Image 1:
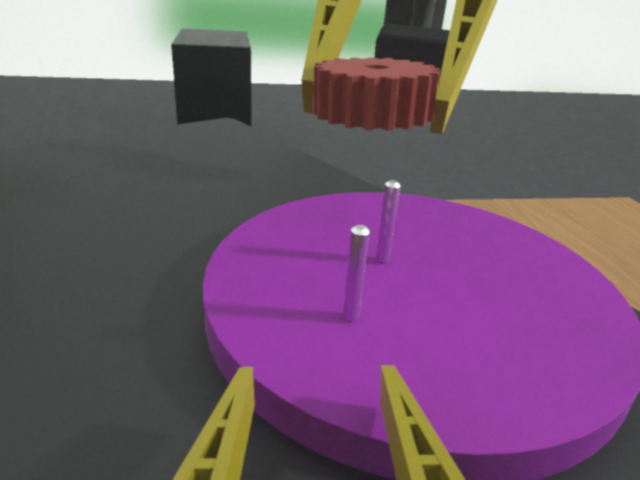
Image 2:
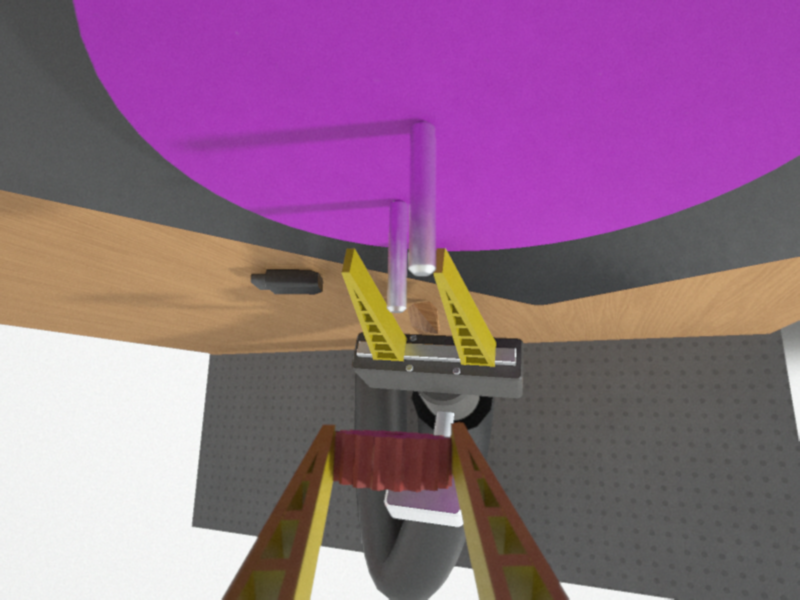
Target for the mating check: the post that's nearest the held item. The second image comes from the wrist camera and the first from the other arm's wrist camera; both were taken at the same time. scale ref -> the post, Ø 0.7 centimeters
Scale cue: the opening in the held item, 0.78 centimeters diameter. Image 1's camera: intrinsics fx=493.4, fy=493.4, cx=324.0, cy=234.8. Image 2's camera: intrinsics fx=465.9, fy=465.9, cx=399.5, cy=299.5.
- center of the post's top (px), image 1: [360, 227]
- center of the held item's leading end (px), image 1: [373, 114]
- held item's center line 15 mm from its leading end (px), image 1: [376, 67]
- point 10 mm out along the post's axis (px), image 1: [363, 203]
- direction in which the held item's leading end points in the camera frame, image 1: [-0.02, 0.88, 0.47]
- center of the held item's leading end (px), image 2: [394, 434]
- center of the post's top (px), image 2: [396, 311]
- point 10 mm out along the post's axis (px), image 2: [396, 339]
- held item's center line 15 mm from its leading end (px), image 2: [391, 480]
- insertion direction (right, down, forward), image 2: [0.01, -0.97, 0.22]
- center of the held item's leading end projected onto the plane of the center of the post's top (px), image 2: [396, 311]
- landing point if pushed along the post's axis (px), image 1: [360, 227]
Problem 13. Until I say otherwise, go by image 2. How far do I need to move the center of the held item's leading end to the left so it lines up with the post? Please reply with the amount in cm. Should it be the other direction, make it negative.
-0.02
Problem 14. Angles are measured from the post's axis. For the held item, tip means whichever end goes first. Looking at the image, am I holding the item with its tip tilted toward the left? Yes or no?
No
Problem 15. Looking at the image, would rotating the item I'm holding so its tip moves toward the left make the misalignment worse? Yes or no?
No
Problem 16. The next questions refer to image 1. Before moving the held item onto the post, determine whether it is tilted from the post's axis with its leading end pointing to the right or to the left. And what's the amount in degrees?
right, 2°
